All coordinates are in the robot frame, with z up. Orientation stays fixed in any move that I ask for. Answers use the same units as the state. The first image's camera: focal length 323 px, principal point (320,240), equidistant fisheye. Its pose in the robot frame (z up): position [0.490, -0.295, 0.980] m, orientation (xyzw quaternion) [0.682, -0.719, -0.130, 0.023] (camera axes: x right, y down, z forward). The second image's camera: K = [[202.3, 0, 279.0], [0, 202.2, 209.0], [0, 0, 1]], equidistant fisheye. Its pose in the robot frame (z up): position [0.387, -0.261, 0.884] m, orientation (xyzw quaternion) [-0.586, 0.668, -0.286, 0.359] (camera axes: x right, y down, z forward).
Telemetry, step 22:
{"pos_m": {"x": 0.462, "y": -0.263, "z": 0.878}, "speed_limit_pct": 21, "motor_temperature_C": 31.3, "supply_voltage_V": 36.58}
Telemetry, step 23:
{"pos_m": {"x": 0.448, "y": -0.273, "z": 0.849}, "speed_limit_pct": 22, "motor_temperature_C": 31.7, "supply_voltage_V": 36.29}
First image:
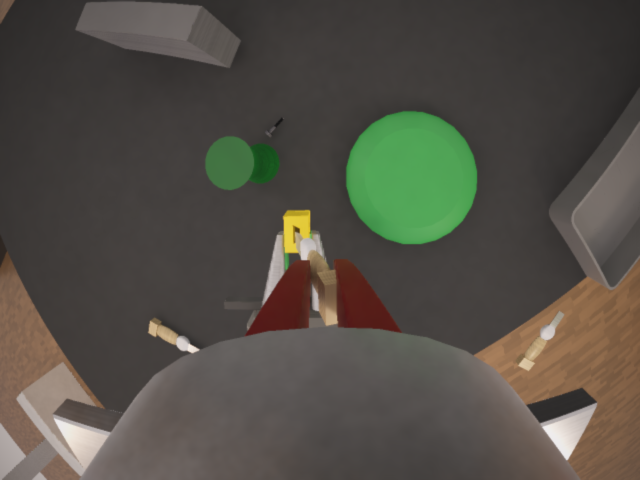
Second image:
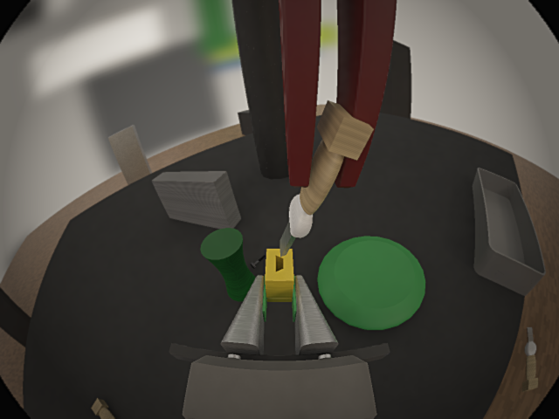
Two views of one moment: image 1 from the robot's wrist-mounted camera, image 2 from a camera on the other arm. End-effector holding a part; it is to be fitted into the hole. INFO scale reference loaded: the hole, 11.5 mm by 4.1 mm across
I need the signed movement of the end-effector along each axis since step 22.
{"x": -0.014, "y": -0.010, "z": -0.029}
